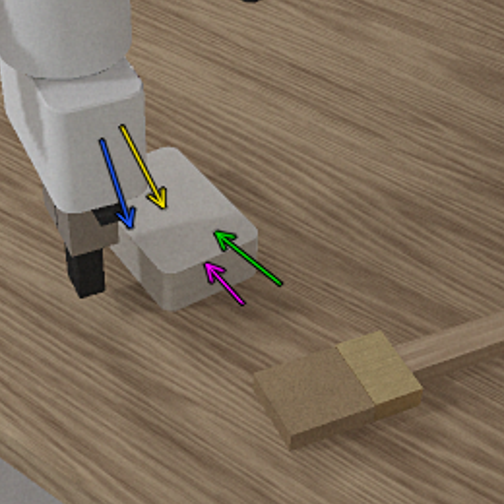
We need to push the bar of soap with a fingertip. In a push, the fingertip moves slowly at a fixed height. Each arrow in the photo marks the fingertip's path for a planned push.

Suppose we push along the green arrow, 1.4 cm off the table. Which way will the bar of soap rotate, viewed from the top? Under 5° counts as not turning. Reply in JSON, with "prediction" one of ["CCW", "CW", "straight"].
{"prediction": "CCW"}
